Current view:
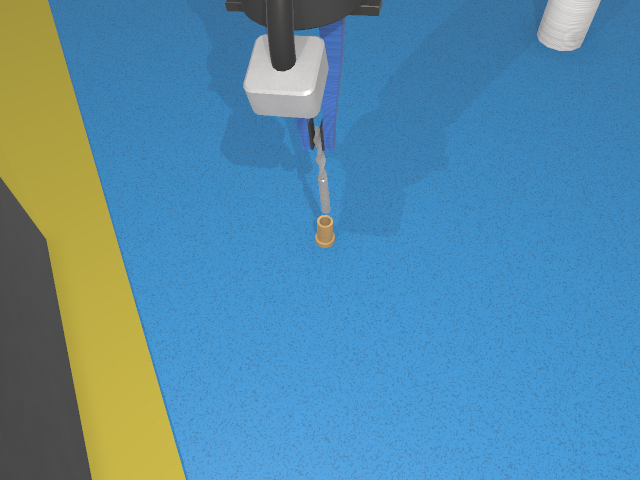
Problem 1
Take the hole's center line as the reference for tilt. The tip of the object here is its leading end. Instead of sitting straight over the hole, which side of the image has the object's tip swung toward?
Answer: Right
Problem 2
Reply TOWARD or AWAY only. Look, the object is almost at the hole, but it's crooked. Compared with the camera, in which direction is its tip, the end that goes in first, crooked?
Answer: TOWARD
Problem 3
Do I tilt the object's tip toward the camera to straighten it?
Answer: No.
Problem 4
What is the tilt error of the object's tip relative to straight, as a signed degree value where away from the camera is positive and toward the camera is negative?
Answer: -2.2°
